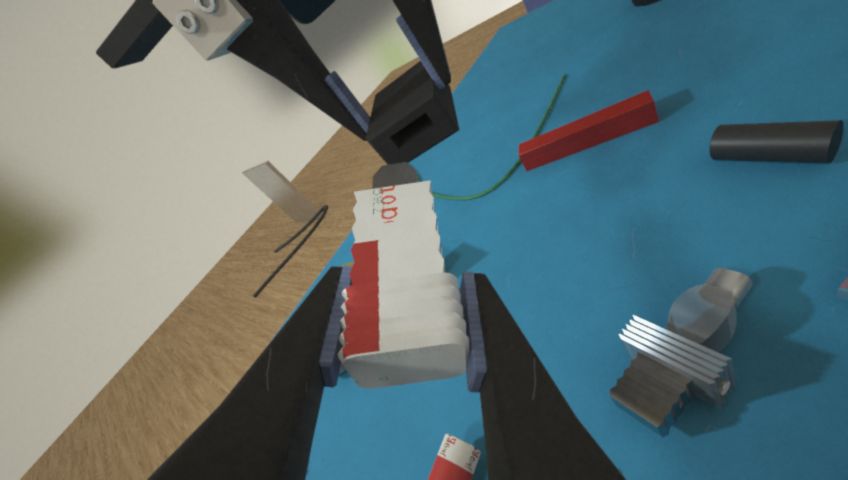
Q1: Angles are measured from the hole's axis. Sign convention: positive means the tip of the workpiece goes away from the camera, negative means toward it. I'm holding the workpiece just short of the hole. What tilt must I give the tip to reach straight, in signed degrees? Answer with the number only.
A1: 6
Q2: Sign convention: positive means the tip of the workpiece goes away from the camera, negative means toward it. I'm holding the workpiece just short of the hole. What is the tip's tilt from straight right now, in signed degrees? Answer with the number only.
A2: -6
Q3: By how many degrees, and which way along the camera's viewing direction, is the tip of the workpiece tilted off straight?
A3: 6° toward the camera
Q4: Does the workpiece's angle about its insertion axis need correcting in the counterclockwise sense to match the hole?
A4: Yes.
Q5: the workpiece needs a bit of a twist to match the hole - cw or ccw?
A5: ccw
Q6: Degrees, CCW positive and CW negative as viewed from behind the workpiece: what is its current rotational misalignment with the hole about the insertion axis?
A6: -28°
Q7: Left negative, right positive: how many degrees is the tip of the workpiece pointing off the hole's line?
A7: -5°
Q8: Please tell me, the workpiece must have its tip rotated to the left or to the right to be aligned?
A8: To the right.
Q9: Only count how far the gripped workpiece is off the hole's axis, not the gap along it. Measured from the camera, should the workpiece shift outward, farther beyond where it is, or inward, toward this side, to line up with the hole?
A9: Inward
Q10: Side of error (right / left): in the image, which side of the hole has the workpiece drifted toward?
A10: Left
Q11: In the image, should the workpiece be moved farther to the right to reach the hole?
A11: Yes
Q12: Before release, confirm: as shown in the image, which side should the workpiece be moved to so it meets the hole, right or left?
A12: Right
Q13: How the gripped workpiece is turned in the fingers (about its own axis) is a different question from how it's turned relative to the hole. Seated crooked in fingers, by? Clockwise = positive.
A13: -10°
